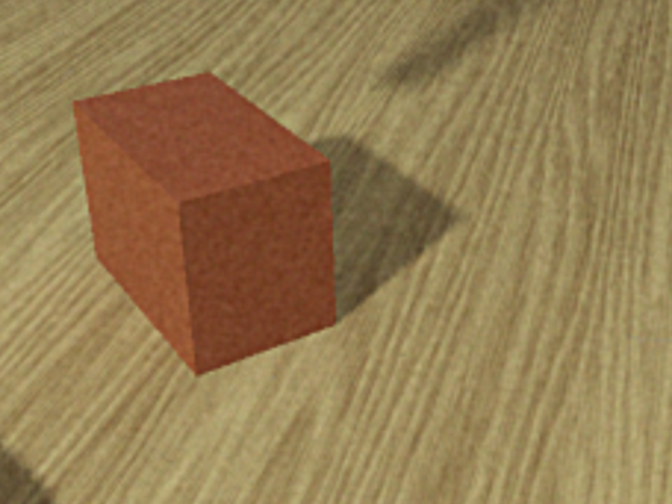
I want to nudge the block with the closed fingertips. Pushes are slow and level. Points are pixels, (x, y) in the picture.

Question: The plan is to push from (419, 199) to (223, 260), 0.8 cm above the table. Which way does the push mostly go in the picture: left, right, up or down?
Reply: left

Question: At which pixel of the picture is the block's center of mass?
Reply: (203, 212)

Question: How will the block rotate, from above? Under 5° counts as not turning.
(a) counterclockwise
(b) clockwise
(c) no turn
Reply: c
